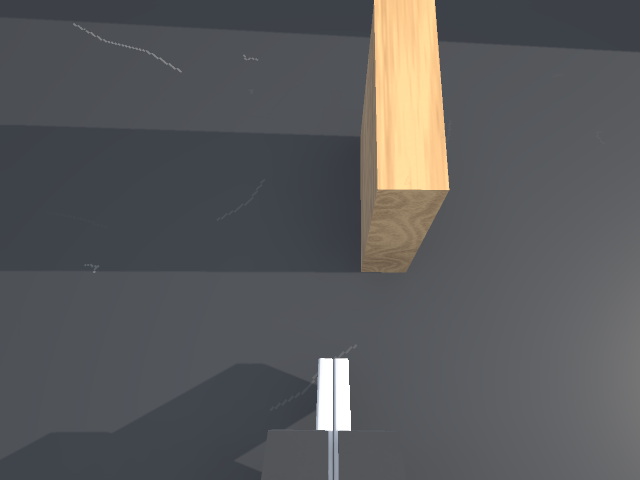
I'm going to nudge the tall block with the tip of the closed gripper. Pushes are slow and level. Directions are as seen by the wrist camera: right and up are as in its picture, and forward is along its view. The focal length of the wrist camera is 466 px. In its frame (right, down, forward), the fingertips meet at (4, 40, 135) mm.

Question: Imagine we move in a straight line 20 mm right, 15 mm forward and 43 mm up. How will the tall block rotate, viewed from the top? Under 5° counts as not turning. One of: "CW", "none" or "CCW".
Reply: CCW

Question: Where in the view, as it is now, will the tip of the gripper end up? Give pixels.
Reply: (394, 231)

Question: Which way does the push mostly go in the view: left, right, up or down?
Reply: up

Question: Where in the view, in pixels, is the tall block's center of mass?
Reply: (392, 156)

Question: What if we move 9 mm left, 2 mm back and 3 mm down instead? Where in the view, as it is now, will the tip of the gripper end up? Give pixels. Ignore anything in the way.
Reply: (301, 391)
